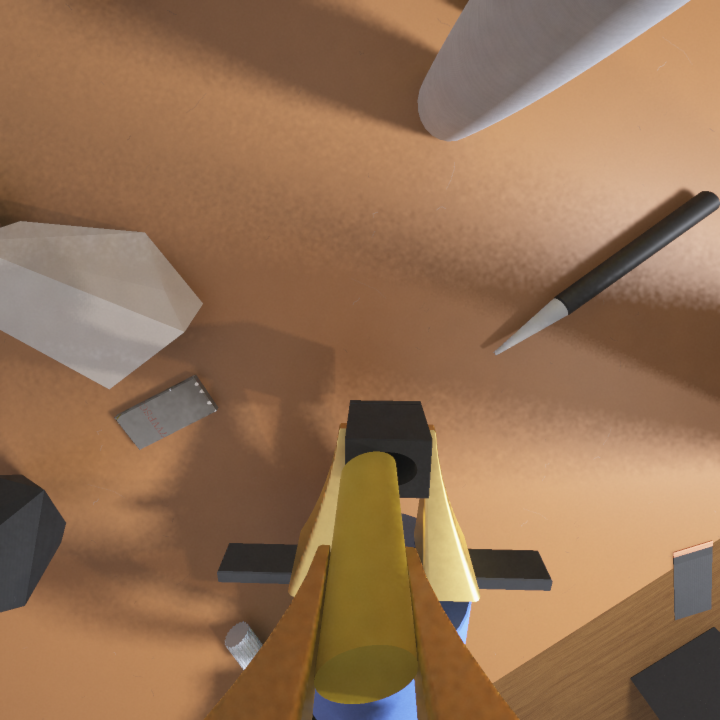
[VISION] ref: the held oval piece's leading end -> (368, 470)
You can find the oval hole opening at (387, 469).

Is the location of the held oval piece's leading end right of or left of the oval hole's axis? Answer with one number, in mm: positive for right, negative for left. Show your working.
Tip at (368, 470), oval hole at (387, 469)
Gap along the axis ≈ 0.4 mm
Pushed straight in, it lands at (368, 469)
Its miss has a component of 19.8 px left
Scale that way ≈ 3.09 px/mm
Offset = 19.8 / 3.09 = 6.4 mm
=> -6.4
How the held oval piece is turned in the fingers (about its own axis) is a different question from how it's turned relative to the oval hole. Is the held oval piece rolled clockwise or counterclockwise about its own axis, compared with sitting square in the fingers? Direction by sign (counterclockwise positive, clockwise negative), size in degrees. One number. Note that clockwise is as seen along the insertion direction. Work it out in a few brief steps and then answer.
Across its tip, its midline runs from (342, 480) to (394, 460)
Square in the fingers, that would run from (339, 469) to (396, 471)
So it's rolled about 25° counterclockwise
=> 25
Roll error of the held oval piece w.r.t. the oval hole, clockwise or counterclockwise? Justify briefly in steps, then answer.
Across its tip, its midline runs from (342, 480) to (394, 460)
Matched to the oval hole, that would run from (339, 469) to (396, 471)
So it's rolled about 25° counterclockwise
=> counterclockwise
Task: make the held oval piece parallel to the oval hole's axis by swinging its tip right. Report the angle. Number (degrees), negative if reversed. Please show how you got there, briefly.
Tip at (368, 470)
50 mm back along its center line: (366, 602)
If it were straight, that would be at (366, 602)
The difference has a component of 0.0 px left
At about 4.88 px/mm, that's 0.0 / 4.88 = 0.0 mm
Its tail end leans asin(0.0 / 50) = 0° that way
=> 0
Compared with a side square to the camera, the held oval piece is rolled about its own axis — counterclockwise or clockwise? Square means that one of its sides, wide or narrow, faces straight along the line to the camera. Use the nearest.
counterclockwise
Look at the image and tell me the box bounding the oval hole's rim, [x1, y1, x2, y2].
[358, 452, 417, 486]
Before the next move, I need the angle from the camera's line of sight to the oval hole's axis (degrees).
31
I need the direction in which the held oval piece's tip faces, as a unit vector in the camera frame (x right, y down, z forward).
[0.03, -0.28, 0.96]
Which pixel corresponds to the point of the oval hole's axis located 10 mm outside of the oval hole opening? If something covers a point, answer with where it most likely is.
(389, 487)
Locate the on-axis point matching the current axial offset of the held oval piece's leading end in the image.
(387, 470)
